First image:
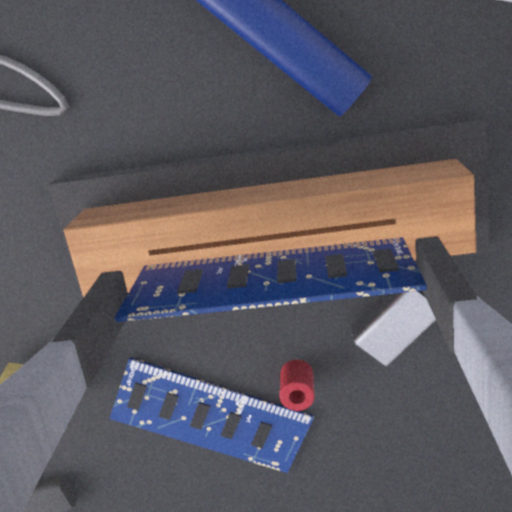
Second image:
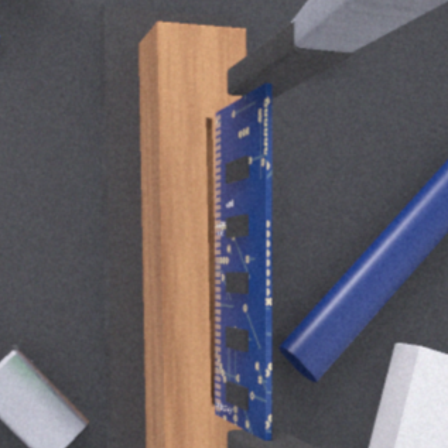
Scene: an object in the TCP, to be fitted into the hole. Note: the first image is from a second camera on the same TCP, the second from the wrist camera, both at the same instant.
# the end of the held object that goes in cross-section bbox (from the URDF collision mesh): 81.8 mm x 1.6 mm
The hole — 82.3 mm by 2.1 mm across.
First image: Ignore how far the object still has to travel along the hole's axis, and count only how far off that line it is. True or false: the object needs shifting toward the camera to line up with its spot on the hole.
True

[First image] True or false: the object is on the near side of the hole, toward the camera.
False

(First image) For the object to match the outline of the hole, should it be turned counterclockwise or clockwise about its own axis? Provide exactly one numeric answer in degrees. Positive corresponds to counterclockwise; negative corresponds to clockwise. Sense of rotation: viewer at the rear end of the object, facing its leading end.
1.1

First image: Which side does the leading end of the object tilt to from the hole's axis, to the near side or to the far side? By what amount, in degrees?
0.1° to the far side
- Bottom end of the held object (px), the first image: (272, 253)
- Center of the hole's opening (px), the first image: (270, 237)
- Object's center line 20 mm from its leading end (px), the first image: (270, 282)
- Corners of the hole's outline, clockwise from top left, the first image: (152, 249), (391, 218), (392, 224), (153, 255)
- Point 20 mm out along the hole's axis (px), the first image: (268, 263)
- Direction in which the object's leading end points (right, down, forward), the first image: [0.02, -0.34, 0.94]
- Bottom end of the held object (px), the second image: (217, 263)
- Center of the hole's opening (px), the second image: (211, 262)
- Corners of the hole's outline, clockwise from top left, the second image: (205, 122), (212, 122), (217, 401), (211, 401)
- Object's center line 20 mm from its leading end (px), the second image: (247, 262)
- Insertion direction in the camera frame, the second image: [-0.28, 0.00, 0.96]
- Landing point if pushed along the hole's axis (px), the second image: (206, 264)
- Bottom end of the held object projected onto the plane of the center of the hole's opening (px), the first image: (273, 242)

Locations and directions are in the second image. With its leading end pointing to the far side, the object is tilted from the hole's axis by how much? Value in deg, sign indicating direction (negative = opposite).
-0.1
